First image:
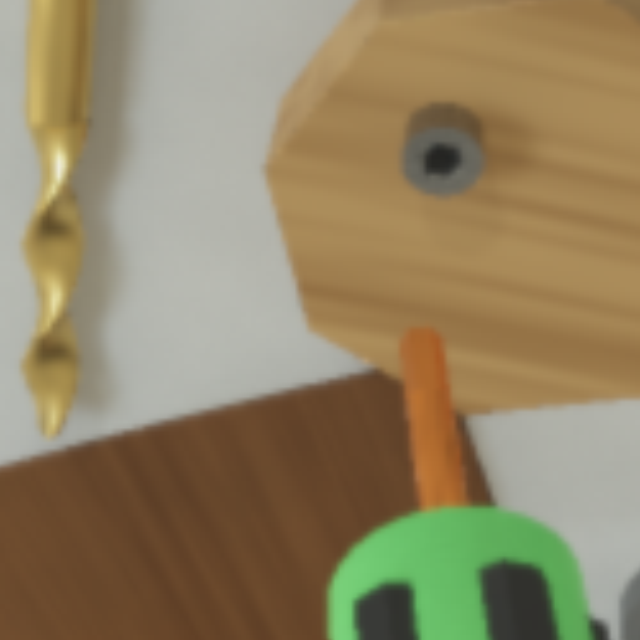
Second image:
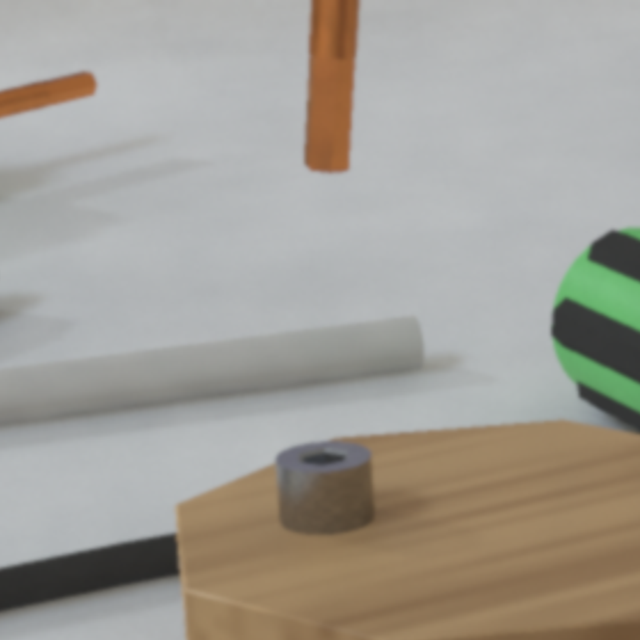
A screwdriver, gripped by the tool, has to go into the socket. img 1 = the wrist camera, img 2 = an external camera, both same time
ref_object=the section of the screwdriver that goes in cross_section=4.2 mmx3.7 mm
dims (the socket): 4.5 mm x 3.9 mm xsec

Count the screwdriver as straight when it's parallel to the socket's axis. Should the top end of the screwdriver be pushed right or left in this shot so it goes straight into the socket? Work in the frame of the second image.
Left.
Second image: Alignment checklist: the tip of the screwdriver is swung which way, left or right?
left
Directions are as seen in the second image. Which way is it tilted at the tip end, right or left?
left
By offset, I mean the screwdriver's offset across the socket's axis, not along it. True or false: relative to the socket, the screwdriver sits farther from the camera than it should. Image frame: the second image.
False
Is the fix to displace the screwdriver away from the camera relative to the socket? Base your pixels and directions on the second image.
Yes
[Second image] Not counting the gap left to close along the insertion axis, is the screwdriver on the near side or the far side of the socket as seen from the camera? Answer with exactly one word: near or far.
near
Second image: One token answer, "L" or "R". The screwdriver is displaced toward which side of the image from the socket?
R
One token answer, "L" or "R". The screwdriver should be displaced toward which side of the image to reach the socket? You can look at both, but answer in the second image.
L
